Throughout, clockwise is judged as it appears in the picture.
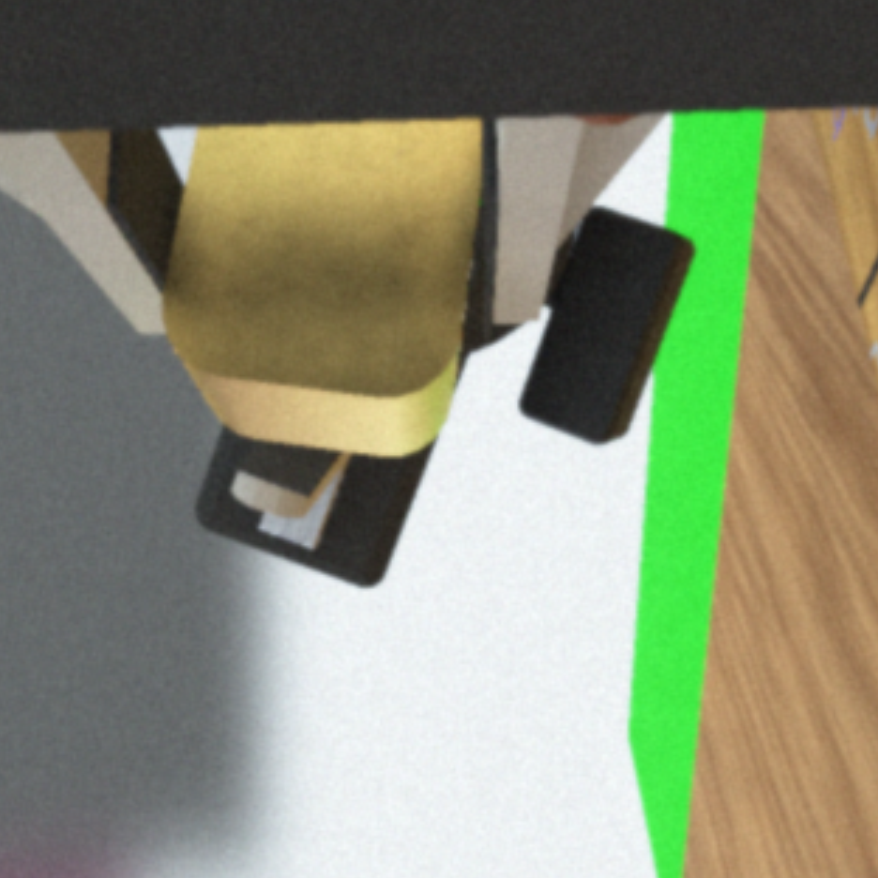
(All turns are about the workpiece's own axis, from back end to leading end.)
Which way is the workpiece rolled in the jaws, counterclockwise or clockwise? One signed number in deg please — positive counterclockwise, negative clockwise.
-9
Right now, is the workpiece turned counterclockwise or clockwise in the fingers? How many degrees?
clockwise, 9°
